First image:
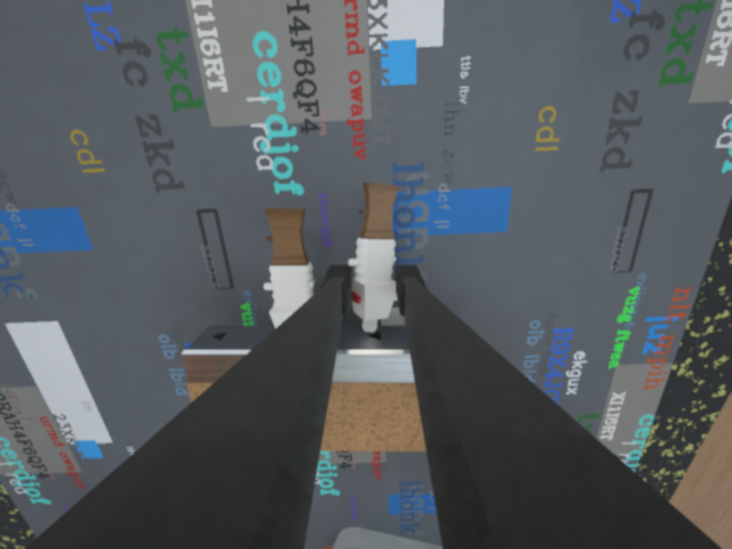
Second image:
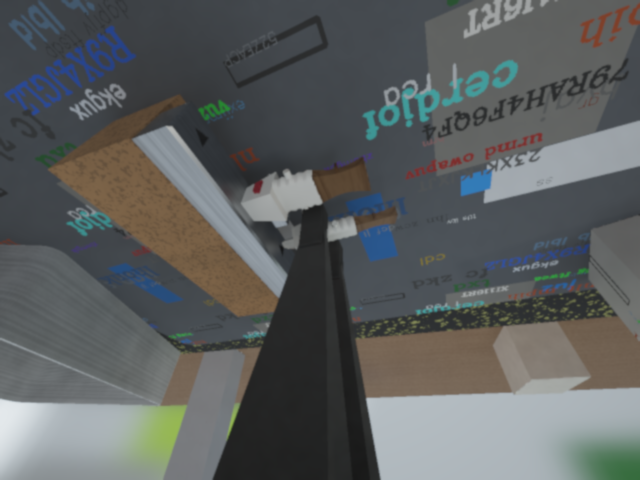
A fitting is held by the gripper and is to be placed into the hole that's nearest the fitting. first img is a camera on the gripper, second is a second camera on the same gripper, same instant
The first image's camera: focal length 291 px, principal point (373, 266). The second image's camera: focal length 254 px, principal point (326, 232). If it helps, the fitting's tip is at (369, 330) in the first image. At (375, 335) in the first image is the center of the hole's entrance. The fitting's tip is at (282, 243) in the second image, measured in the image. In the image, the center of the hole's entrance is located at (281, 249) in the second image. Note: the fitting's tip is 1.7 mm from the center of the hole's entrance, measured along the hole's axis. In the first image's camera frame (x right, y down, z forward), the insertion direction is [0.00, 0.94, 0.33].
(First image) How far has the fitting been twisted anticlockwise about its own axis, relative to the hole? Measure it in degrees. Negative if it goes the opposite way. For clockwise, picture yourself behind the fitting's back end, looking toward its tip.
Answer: 27
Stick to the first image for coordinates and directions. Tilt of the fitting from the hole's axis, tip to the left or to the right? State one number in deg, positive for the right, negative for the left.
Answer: -4
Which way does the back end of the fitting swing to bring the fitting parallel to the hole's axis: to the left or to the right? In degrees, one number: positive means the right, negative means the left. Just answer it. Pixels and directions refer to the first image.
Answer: -4
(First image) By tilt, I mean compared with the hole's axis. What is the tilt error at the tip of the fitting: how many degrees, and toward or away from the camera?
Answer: 8° toward the camera
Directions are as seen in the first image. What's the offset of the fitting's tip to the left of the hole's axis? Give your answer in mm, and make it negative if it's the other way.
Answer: 3
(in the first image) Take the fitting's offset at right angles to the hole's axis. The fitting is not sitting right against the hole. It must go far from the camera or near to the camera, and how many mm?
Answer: Near to the camera, by 1 mm.
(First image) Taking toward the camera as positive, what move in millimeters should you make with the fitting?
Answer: 1 mm
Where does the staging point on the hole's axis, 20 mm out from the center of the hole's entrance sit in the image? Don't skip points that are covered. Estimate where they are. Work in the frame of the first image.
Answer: (375, 292)
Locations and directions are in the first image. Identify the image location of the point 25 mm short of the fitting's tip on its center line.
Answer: (373, 273)
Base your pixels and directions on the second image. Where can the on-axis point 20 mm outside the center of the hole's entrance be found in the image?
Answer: (317, 242)
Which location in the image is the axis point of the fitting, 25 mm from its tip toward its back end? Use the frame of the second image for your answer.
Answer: (328, 232)
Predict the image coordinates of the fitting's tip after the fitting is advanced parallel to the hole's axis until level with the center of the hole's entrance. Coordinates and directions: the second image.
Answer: (280, 244)
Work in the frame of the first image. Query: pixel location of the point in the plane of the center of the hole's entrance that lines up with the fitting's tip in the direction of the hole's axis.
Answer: (369, 334)
